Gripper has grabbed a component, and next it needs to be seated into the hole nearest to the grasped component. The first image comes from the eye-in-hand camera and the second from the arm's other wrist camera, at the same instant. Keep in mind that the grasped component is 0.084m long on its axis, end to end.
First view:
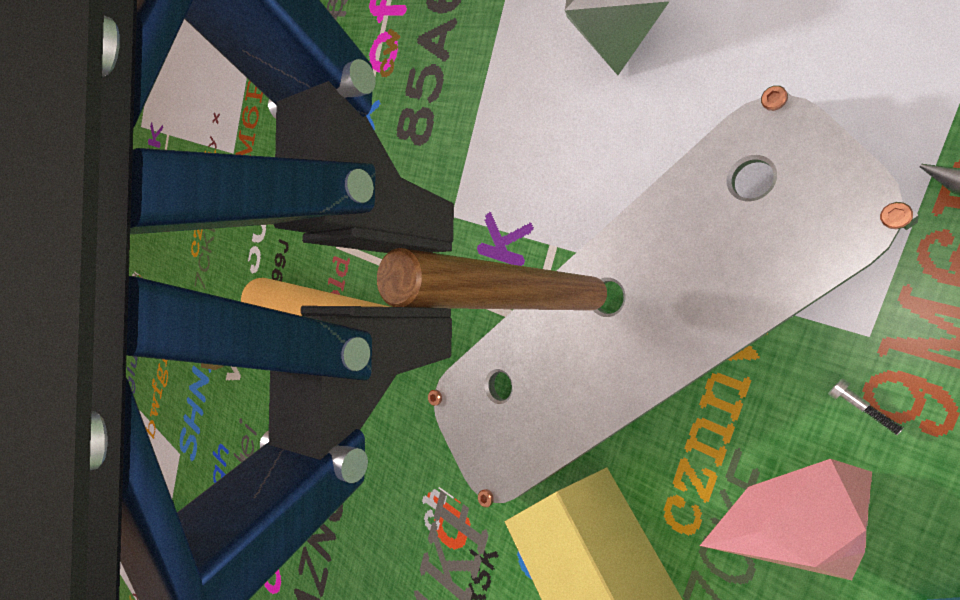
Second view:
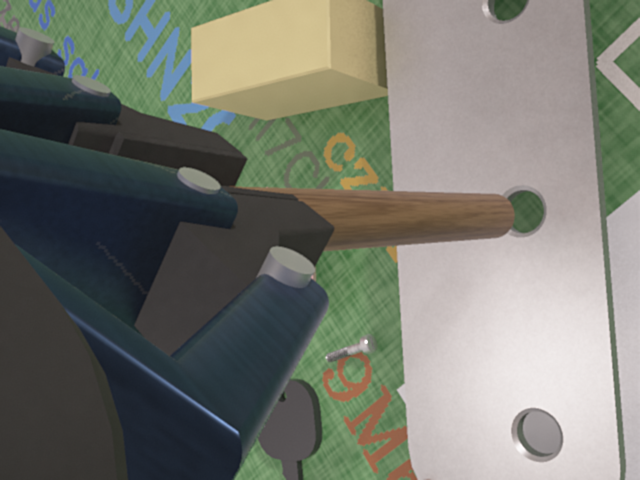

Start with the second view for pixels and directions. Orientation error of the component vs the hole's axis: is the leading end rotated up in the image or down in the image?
up

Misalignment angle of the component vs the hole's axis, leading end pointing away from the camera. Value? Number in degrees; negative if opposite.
-2

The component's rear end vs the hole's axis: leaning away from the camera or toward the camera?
away

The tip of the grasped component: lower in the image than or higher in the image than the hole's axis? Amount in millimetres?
1.9 mm lower

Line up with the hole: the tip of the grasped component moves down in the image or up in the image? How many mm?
1.9 mm up
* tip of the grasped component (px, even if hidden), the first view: [591, 293]
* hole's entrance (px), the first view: [606, 297]
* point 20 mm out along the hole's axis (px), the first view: [575, 295]
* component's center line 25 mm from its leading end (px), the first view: [553, 290]
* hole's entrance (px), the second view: [520, 211]
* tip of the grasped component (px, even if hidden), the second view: [494, 216]
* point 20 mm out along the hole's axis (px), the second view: [484, 206]
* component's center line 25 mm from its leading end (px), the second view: [434, 217]
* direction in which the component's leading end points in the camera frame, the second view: [0.65, -0.04, 0.76]
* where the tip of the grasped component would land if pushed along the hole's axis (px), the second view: [519, 219]
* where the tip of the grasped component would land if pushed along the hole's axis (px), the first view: [611, 295]

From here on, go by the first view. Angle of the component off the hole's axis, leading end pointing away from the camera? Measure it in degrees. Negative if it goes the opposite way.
5
